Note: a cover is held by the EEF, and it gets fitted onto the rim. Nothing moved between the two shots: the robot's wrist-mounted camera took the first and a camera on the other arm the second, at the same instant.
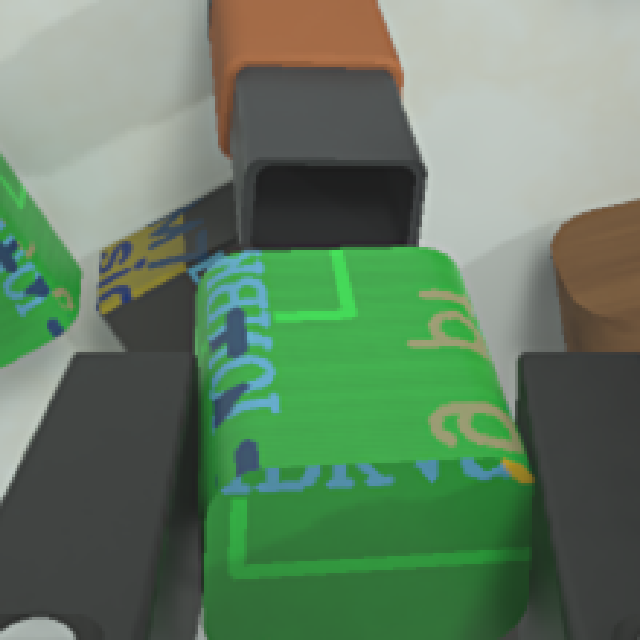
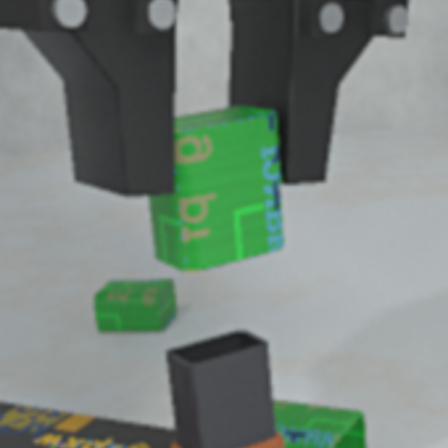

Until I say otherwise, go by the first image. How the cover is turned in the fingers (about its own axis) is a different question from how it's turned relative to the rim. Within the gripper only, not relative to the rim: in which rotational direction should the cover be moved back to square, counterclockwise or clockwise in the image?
Counterclockwise
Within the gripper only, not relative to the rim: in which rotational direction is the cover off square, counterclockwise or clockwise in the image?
Clockwise
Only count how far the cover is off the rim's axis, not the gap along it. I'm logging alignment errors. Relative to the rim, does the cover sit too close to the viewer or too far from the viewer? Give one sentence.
It sits too close to the viewer.
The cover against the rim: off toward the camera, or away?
toward the camera
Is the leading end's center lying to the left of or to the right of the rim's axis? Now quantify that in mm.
Left, 2 mm
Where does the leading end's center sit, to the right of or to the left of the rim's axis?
Left
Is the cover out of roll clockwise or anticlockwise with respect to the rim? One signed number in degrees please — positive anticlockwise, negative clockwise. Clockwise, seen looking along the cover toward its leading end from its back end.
2.0
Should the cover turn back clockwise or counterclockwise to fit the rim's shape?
clockwise
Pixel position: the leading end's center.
[328, 329]
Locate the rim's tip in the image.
[333, 209]
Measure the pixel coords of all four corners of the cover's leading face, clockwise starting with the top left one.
[197, 251], [464, 243], [451, 402], [192, 414]
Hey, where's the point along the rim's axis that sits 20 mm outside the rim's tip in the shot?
[364, 352]
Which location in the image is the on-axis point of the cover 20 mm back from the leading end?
[364, 519]
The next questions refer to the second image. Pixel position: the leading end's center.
[219, 252]
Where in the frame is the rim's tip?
[216, 347]
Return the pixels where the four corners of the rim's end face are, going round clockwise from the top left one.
[162, 350], [243, 328], [271, 343], [188, 367]
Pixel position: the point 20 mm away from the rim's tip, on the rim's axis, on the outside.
[205, 239]
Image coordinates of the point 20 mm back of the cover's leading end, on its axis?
[209, 139]
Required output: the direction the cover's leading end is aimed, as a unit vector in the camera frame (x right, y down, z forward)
[0.09, 0.93, 0.34]
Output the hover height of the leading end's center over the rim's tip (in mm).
17 mm
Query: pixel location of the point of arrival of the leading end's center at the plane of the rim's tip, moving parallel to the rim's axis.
[229, 343]
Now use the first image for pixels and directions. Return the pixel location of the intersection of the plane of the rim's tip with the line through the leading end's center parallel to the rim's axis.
[306, 209]
